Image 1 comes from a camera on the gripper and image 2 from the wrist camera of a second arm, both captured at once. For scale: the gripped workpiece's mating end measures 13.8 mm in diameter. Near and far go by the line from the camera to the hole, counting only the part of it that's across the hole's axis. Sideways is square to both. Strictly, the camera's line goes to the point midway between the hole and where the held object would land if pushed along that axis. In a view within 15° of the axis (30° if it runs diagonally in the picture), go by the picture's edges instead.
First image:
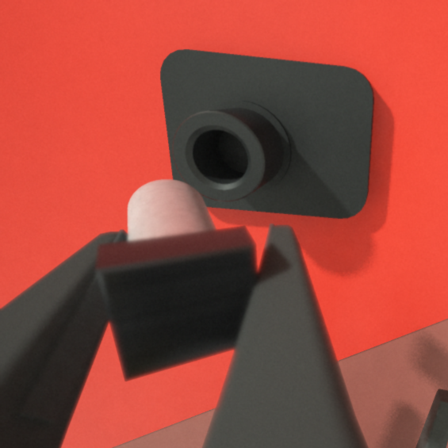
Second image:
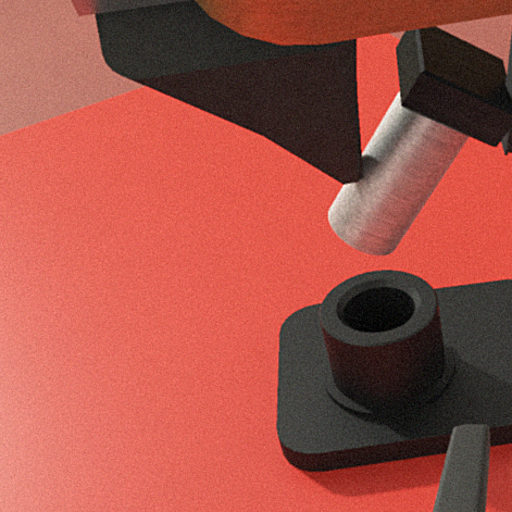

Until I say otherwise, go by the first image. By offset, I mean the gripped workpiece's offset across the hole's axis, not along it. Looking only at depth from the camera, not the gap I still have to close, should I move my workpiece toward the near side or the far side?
Toward the near side.

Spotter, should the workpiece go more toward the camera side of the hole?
Yes

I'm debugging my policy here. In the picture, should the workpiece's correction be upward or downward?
Upward

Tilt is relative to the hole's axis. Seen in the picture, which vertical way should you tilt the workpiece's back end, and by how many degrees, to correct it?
Up, 19°

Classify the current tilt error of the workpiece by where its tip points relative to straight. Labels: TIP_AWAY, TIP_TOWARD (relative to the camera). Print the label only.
TIP_AWAY
